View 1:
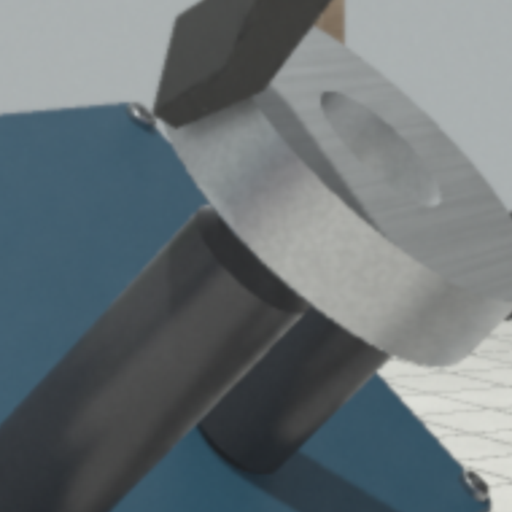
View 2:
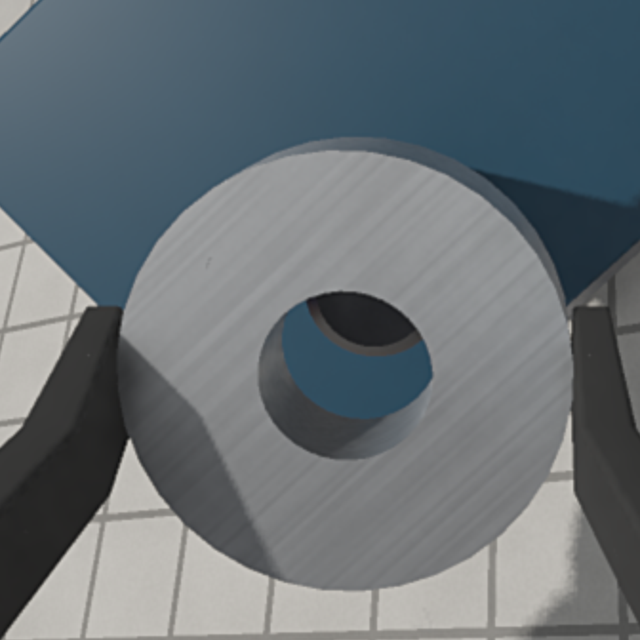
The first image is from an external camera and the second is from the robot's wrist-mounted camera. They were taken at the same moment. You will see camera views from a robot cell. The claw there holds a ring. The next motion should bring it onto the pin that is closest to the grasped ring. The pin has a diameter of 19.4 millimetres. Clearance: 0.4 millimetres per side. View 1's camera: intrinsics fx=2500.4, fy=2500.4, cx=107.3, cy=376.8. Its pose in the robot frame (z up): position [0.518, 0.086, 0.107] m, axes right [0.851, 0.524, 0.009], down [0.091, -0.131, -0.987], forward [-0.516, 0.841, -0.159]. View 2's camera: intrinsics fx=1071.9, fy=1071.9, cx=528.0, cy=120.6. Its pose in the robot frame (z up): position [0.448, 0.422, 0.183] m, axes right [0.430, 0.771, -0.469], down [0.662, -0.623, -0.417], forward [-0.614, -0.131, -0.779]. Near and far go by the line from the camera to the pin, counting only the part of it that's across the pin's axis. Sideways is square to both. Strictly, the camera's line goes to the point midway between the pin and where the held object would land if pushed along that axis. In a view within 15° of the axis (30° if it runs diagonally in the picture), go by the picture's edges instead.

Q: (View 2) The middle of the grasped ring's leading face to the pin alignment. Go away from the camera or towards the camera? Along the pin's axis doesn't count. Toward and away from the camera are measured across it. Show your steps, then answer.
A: View 2: leading end at (361, 342), pin at (373, 291)
View 1: leading end at (316, 215), pin at (262, 248)
Let g be the gap along the axis, d the offset away from view 2's camera, and s the offset to the right in view 2
s ≈ 1.6 mm
In view 2 it looks 6.2 mm out along the axis: 0.3 g + 0.95 d - 0.02 s = 6.2
In view 1 it looks 7.7 mm out along the axis: 0.94 g - 0.34 d + 0.04 s = 7.7
Solving: g = 9.4 mm, d = 3.6 mm
=> Towards
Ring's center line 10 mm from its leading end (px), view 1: (368, 160)
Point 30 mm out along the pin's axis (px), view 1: (418, 84)
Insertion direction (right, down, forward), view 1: [-0.62, 0.66, 0.42]
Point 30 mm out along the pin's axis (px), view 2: (332, 368)
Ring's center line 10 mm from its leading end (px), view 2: (348, 369)
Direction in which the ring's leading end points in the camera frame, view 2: [0.00, -0.11, 0.99]
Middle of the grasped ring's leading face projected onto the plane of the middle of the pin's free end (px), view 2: (372, 319)
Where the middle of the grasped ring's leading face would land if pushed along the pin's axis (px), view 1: (268, 266)
